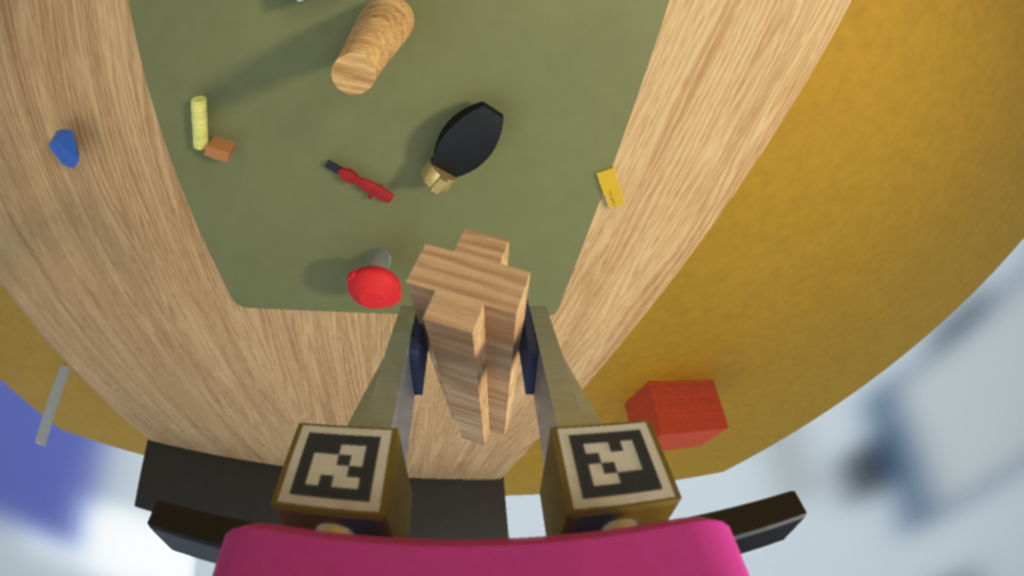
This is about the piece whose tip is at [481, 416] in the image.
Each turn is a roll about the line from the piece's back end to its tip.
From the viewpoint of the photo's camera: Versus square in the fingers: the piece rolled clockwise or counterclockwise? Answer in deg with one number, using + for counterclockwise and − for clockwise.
-19.5
